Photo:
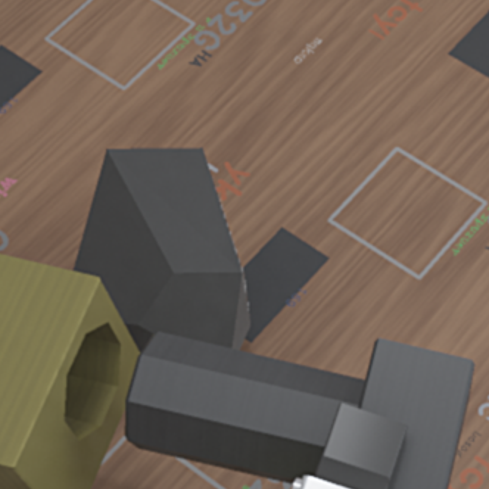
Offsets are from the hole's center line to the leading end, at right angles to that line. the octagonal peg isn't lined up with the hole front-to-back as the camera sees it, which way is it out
forward, toward the camera
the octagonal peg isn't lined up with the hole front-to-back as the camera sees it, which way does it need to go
back, away from the camera
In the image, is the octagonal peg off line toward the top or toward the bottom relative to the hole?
Toward the top
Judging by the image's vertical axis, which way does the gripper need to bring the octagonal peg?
Down
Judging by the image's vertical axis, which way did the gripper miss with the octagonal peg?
Up
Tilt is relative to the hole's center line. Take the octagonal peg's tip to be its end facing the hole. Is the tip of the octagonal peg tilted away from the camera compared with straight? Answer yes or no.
no
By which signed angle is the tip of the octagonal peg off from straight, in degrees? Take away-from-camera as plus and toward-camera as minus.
-6.6°
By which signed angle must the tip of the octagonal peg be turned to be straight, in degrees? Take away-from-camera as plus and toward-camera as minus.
+6.6°
